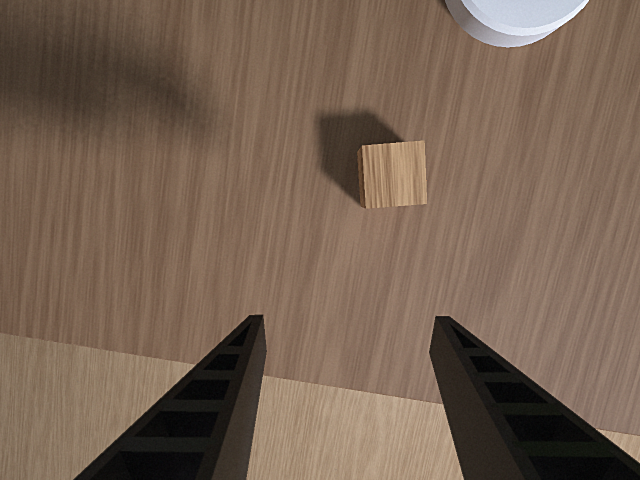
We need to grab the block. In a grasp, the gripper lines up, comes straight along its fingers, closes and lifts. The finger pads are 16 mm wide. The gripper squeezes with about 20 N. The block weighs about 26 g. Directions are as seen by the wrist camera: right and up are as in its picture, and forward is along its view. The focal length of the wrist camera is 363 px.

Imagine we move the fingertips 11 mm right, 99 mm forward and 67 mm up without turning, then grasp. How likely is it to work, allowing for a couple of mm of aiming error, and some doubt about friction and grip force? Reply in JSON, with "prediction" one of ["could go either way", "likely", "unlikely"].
{"prediction": "unlikely"}

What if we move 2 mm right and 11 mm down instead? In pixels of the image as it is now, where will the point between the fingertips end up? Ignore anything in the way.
(354, 365)

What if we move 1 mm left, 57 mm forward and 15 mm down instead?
(337, 334)

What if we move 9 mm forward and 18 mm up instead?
(346, 276)

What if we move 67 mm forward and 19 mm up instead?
(338, 264)
